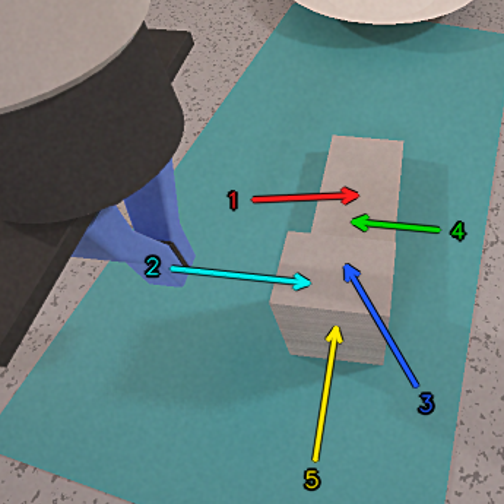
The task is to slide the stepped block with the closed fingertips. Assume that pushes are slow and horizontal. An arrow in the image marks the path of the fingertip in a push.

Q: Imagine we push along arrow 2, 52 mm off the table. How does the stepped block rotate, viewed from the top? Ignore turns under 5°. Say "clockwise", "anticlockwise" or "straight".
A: anticlockwise

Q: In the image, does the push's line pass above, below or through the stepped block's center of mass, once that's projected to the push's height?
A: Below it

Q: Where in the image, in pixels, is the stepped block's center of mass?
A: [348, 256]

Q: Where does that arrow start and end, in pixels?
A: From [172, 268] to [307, 282]
